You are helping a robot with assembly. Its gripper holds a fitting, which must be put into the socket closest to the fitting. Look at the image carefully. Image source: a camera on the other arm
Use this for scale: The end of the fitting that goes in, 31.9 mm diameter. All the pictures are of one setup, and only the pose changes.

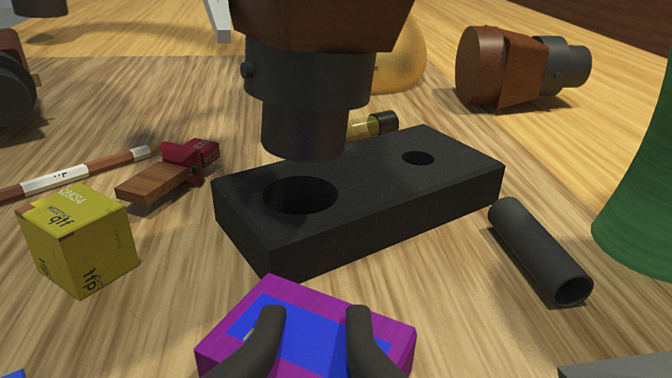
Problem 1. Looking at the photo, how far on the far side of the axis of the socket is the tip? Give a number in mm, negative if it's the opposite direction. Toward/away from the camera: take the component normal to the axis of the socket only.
-9.6
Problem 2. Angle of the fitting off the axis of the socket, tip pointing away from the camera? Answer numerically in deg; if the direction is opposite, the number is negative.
-4.4
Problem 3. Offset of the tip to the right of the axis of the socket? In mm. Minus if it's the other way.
+1.3
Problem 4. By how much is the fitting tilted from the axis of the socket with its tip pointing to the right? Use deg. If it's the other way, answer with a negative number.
-6.0
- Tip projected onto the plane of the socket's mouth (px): (303, 205)

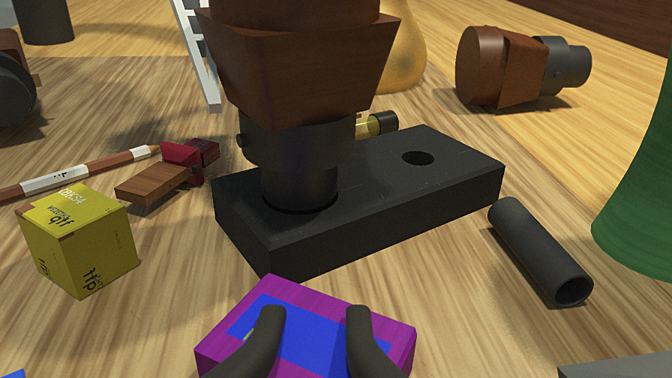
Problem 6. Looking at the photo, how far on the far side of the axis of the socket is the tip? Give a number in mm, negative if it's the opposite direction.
0.0
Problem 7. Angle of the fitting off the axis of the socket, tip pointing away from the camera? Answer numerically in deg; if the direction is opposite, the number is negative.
0.0
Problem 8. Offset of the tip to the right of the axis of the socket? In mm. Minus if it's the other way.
-0.2
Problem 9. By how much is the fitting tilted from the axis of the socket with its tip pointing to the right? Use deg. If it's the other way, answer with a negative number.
-0.1
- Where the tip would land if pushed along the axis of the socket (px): (300, 194)

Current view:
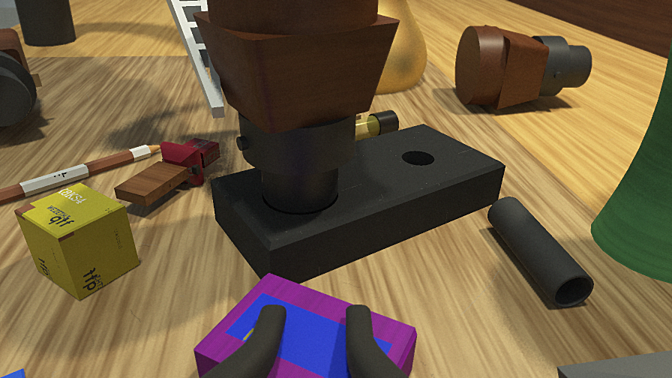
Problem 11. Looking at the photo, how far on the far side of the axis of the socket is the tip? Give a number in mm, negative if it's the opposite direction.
0.0
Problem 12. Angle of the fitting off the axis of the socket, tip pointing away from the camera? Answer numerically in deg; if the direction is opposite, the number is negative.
-0.2
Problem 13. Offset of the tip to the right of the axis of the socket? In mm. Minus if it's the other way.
+0.2
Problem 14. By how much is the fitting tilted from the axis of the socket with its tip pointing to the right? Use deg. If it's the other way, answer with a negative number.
+0.6
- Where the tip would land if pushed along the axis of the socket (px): (300, 194)

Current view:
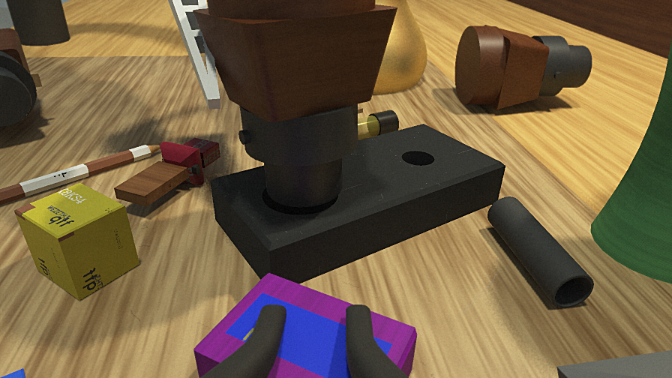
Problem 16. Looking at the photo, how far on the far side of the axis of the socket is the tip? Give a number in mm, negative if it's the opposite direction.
-0.9
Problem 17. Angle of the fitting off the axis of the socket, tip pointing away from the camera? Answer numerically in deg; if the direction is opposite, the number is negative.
-3.6
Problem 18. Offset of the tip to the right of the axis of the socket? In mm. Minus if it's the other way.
+2.0
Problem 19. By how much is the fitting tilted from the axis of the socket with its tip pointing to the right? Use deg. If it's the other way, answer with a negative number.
+2.4
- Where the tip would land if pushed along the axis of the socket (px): (305, 194)
